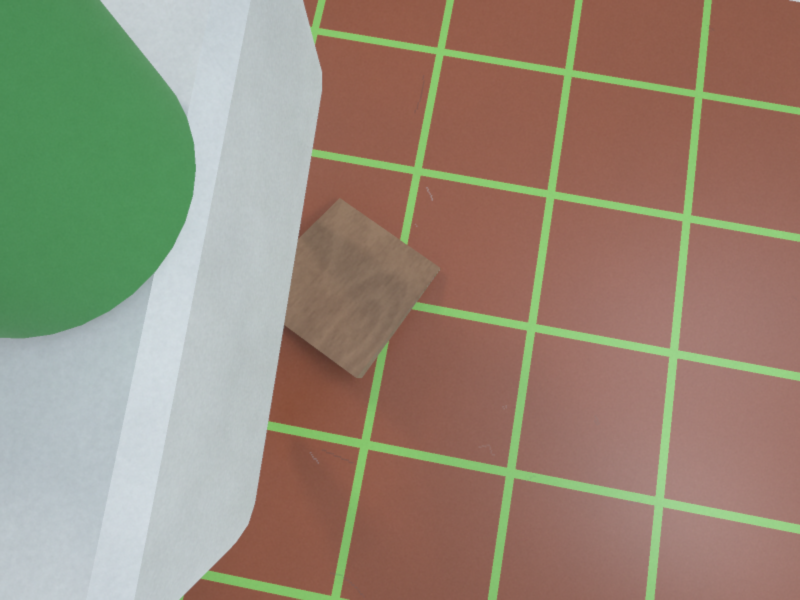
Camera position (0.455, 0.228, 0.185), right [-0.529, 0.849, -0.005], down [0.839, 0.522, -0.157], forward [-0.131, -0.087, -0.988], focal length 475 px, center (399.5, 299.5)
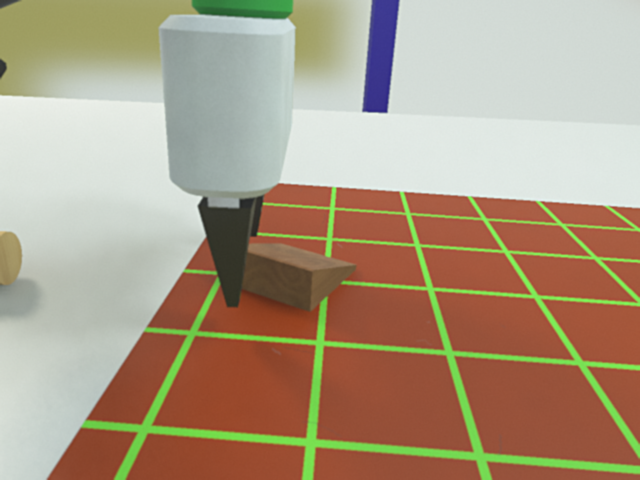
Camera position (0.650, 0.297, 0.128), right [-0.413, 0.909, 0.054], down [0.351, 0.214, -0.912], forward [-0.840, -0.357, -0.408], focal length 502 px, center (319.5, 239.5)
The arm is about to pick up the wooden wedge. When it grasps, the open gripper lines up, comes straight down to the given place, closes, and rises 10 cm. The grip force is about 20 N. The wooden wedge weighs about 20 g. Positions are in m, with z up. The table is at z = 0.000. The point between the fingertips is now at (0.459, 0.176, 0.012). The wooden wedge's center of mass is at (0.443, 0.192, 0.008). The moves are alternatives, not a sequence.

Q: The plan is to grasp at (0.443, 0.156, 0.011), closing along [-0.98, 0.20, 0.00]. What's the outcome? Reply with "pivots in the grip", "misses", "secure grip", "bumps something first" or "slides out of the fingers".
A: misses

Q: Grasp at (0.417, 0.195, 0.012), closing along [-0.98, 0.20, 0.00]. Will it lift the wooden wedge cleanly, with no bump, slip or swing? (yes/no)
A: no
